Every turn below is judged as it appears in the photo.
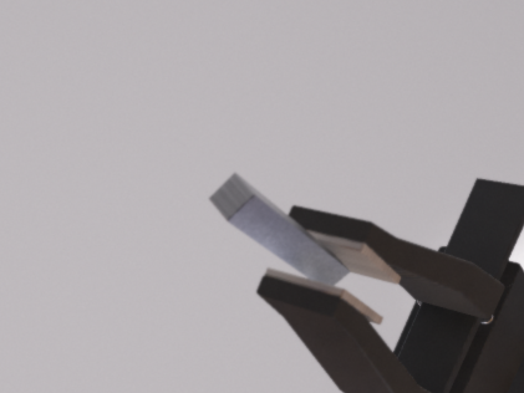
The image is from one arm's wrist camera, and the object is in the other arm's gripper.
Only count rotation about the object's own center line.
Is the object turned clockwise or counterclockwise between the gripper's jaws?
Clockwise
